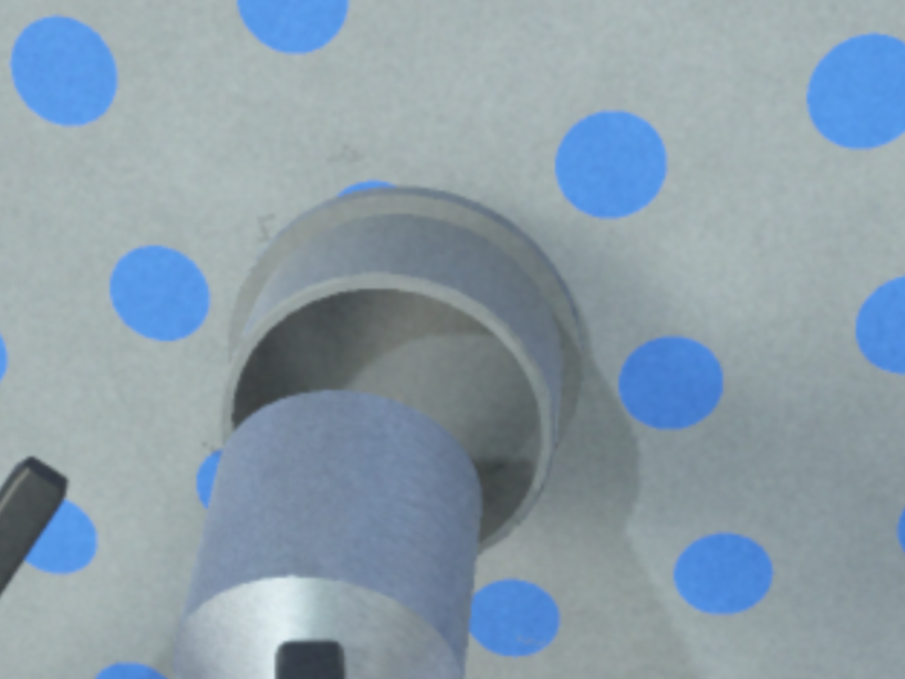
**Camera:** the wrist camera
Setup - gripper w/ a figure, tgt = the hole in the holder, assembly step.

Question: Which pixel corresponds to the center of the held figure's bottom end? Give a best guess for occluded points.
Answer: (349, 490)

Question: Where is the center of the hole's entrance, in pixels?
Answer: (385, 434)

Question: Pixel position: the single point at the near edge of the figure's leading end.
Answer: (376, 395)

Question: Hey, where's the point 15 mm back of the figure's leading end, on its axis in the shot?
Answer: (329, 604)

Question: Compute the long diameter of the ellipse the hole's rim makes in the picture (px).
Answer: 311 px

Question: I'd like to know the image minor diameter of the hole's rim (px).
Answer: 273 px

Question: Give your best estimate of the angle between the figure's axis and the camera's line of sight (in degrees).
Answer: 43.4°

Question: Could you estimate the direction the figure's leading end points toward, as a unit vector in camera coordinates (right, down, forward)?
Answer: [0.12, -0.75, 0.65]

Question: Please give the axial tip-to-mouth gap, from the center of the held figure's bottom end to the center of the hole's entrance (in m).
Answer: 0.0089 m

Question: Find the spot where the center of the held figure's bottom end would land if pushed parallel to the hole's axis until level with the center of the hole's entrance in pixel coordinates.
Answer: (362, 445)

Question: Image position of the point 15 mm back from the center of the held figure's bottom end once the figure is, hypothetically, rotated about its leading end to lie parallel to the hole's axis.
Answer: (325, 576)

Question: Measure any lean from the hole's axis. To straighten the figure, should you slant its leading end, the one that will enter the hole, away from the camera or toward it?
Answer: away

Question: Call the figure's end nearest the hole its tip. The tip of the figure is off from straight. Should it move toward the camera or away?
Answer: away

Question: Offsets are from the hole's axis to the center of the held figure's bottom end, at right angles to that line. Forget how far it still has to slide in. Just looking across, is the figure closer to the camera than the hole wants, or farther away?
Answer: farther away

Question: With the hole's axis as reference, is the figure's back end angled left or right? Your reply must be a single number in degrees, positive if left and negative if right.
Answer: -4.0

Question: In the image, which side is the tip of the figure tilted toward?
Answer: Left
